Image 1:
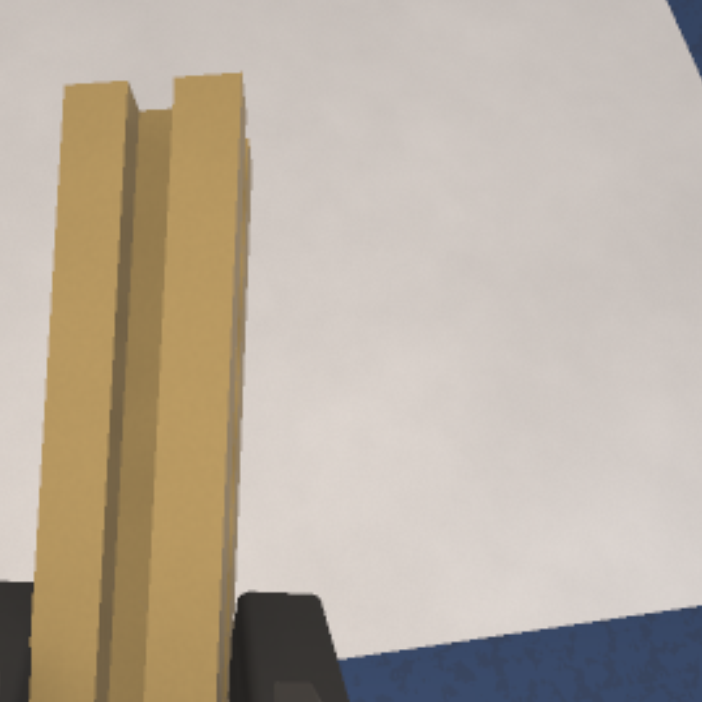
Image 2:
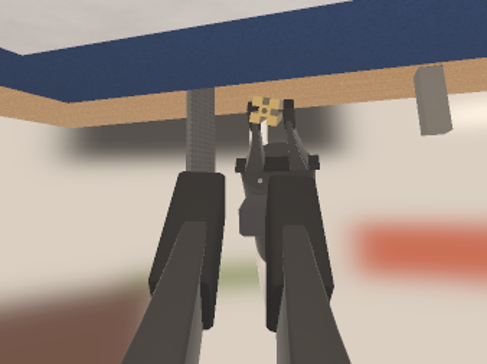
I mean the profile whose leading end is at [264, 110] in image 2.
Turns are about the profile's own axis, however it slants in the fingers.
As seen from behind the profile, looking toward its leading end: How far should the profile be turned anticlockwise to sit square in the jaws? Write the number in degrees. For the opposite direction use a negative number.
-12.3
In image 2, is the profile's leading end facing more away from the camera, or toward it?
toward
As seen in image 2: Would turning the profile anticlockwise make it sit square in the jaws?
yes
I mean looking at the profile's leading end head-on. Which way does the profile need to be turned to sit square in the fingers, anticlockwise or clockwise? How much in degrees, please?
anticlockwise, 12.3°
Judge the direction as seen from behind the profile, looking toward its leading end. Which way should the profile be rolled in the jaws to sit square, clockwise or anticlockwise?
clockwise
